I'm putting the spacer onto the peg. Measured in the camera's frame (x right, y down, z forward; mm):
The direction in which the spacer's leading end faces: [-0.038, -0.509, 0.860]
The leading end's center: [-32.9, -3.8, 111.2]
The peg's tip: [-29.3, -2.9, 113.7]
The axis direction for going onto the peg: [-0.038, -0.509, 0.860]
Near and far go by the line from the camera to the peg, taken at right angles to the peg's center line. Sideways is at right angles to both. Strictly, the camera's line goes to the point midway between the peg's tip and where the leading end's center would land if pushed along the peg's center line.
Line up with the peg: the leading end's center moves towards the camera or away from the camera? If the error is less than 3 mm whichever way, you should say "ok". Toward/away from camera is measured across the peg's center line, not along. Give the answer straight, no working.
ok

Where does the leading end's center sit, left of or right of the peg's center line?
Left

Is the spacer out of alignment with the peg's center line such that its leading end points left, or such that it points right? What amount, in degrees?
0 deg
